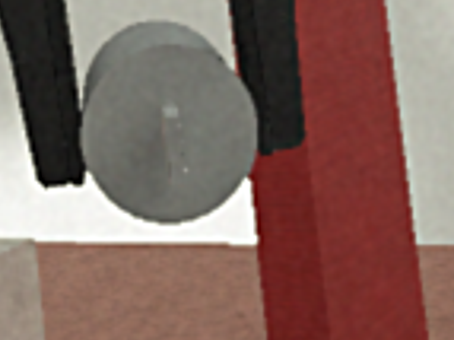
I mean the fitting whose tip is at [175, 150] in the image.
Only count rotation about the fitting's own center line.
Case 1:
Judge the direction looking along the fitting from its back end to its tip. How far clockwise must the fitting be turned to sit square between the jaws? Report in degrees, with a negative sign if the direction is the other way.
2
